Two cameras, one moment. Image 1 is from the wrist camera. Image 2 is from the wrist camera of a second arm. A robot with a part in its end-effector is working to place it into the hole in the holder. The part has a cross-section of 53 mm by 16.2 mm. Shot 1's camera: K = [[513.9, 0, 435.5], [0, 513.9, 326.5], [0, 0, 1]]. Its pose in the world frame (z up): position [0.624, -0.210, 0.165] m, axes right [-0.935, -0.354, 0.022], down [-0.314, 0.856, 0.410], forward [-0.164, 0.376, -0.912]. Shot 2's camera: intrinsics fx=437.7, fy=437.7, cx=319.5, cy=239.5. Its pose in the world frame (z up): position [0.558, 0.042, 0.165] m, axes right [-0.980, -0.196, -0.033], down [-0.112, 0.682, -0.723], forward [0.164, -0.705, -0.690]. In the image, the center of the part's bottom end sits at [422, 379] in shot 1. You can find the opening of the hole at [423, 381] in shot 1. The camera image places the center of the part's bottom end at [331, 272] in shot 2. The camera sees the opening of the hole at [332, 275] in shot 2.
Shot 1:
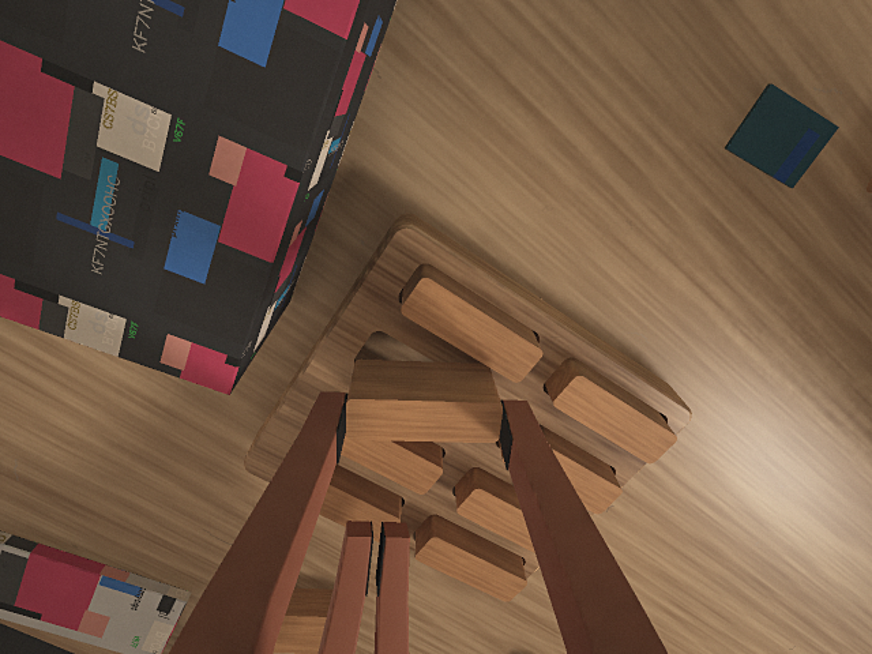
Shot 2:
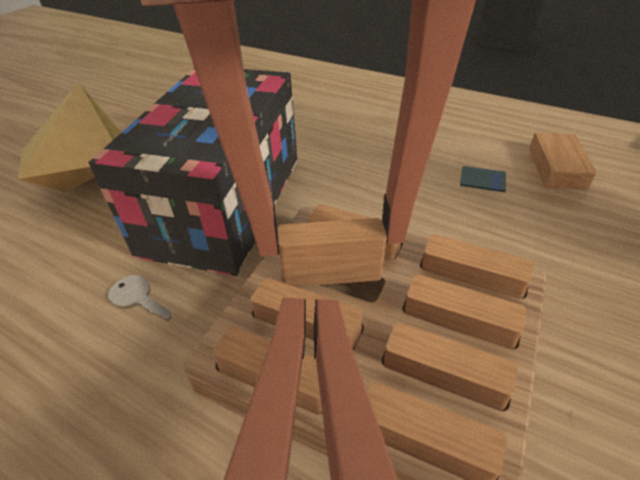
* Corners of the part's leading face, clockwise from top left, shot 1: [354, 359], [490, 363], [486, 399], [354, 395]
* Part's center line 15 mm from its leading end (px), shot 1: [423, 399]
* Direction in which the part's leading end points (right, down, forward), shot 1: [-0.05, -0.39, 0.92]
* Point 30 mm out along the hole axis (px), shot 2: [331, 234]
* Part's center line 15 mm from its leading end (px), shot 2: [331, 252]
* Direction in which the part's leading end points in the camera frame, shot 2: [0.01, 0.74, 0.67]
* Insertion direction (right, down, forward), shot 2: [0.03, 0.72, 0.69]
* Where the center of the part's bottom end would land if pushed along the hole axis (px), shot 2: [331, 273]
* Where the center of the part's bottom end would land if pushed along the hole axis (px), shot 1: [422, 378]
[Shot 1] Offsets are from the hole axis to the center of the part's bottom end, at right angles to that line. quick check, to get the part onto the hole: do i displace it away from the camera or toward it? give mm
away from the camera, 1.1 mm
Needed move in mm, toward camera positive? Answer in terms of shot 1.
-1.1 mm
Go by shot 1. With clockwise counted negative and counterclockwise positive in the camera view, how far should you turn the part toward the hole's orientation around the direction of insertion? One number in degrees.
-30°
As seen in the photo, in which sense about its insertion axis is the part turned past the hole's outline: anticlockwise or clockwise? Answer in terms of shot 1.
anticlockwise
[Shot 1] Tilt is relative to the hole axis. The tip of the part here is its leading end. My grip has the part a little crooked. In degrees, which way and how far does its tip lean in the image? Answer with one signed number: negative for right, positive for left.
2°
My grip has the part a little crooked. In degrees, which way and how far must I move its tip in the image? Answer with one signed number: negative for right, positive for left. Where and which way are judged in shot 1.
-2°
